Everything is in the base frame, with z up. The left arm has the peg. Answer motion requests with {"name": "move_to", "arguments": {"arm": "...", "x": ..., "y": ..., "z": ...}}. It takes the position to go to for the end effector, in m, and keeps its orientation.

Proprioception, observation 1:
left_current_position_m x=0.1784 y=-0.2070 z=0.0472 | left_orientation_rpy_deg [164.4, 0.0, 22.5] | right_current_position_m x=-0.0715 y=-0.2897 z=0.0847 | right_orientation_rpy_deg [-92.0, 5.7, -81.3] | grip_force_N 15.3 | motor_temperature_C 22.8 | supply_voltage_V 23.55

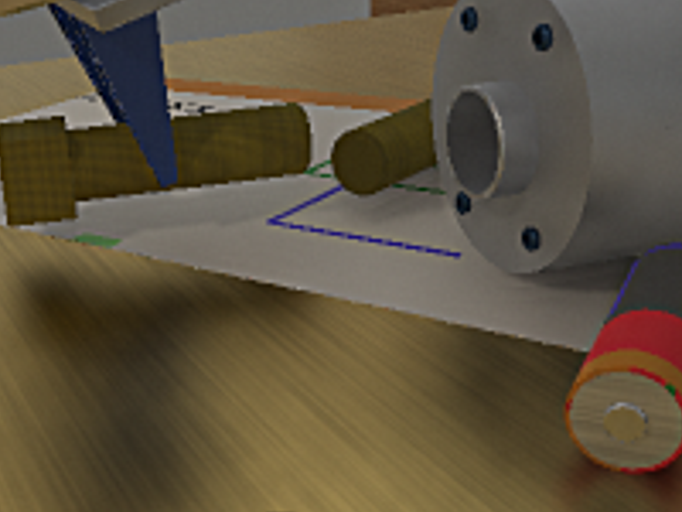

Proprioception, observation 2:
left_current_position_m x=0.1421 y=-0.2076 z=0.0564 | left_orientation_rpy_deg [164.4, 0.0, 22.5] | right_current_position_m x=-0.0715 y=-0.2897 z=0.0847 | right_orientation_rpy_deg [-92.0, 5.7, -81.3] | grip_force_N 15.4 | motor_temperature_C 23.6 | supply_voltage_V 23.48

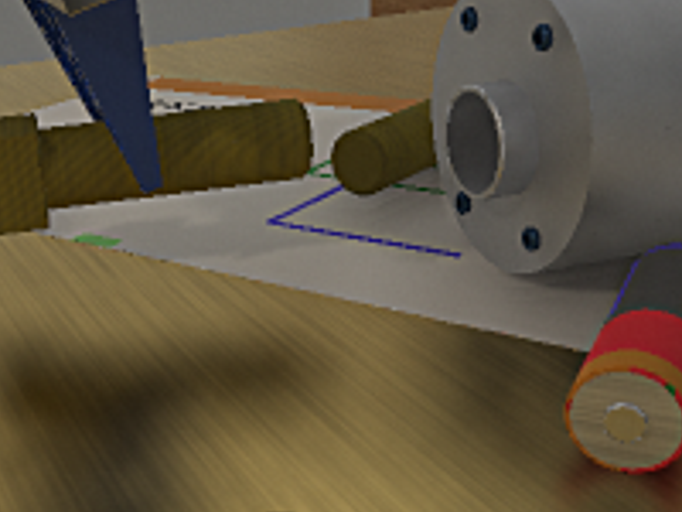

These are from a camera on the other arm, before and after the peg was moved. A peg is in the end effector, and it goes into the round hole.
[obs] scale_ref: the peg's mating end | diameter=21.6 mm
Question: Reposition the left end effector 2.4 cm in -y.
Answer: {"name": "move_to", "arguments": {"arm": "left", "x": 0.1421, "y": -0.2316, "z": 0.0564}}
